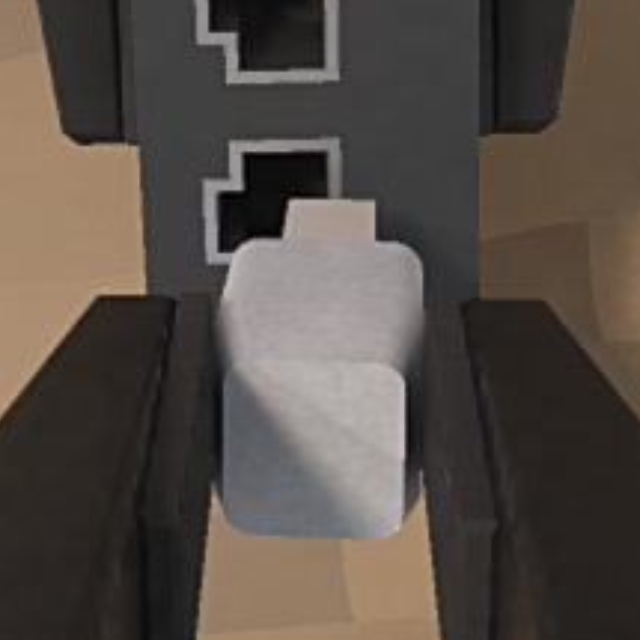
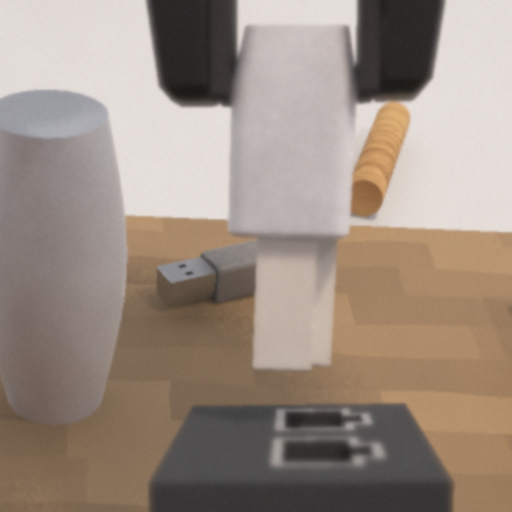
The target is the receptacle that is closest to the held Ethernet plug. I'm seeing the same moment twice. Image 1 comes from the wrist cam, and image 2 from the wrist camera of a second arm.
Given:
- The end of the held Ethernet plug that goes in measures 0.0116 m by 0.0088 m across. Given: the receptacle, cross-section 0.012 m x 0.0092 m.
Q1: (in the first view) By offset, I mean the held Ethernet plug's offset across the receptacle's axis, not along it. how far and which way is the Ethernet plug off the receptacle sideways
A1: 3.5 mm right
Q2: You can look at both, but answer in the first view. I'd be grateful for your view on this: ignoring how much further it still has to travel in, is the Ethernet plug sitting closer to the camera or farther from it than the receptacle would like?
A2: farther
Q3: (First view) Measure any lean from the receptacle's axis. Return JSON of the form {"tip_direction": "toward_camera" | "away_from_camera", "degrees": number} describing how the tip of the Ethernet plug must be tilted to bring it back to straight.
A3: {"tip_direction": "toward_camera", "degrees": 4.8}
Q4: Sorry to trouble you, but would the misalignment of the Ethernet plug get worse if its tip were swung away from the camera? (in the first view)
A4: Yes
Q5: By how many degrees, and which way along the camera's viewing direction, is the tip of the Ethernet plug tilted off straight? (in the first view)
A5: 4.8° away from the camera
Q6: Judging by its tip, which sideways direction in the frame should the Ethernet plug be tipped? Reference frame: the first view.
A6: Left
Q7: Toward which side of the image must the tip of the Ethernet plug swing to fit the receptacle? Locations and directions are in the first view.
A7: Left
